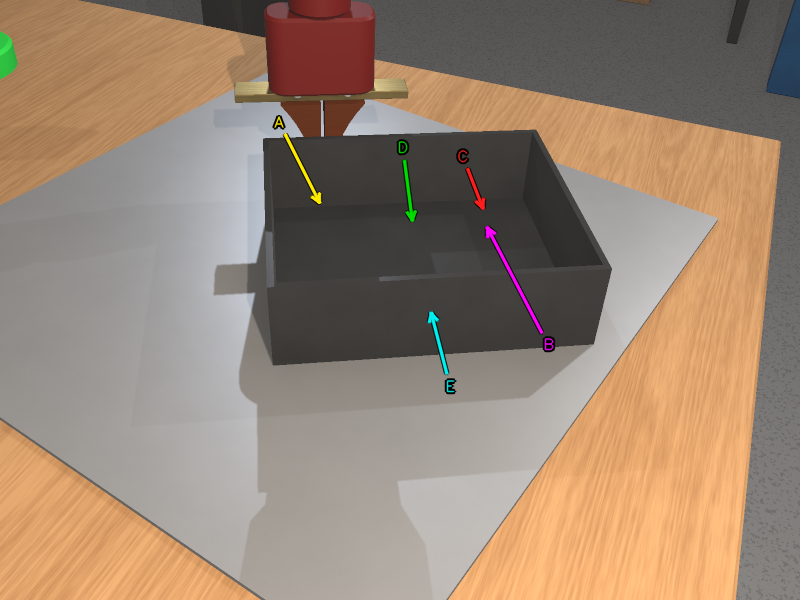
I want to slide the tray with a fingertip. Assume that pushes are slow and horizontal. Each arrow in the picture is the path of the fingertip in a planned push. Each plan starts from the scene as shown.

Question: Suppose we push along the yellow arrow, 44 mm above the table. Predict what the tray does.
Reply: It slides, and turns counterclockwise by about 15° (seen from above).

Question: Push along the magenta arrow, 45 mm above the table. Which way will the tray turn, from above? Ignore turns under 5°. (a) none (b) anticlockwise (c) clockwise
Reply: b
